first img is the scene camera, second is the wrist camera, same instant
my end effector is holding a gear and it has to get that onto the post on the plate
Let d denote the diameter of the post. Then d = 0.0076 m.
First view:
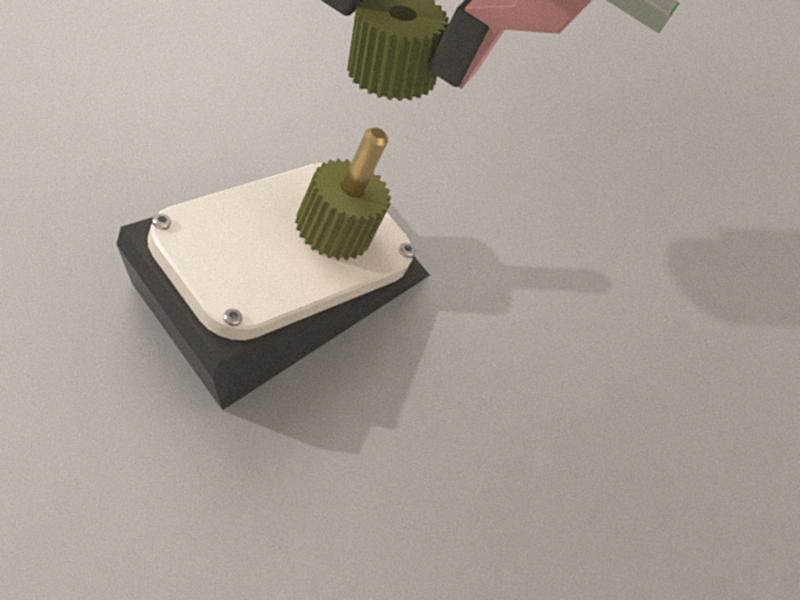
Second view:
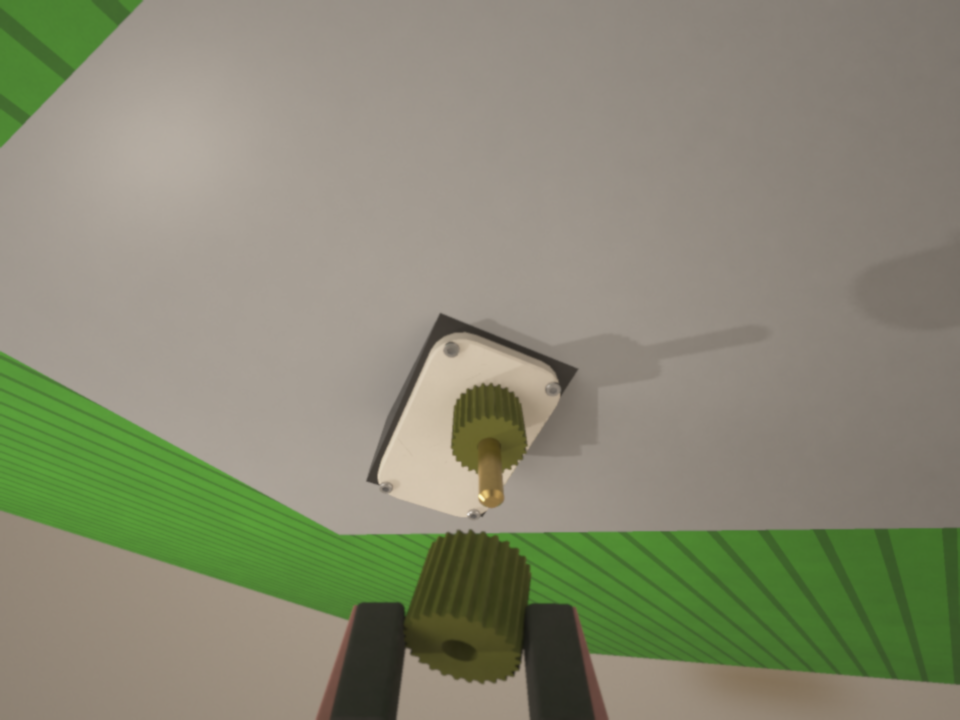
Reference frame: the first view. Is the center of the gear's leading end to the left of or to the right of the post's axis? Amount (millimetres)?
Left, 3.6 mm

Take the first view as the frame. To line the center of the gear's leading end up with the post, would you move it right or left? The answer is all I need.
Right

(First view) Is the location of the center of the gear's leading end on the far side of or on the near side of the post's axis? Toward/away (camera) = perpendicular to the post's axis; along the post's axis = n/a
Far side

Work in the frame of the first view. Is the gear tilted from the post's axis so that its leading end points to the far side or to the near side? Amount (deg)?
Near side, 1°

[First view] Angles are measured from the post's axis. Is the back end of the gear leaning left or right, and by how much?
Left, 12°

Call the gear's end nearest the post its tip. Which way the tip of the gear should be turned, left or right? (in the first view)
It should be turned to the left.
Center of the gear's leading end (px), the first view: (391, 74)
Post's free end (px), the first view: (378, 133)
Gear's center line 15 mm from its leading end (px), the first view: (399, 28)
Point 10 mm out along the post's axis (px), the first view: (389, 108)
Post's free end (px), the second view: (491, 502)
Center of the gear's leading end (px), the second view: (479, 565)
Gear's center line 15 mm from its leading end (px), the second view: (465, 626)
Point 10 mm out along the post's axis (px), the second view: (492, 531)
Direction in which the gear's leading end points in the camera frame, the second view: [0.20, -0.50, 0.85]
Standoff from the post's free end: 20.3 mm
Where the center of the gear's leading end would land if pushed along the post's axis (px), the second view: (478, 501)
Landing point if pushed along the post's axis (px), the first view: (368, 125)
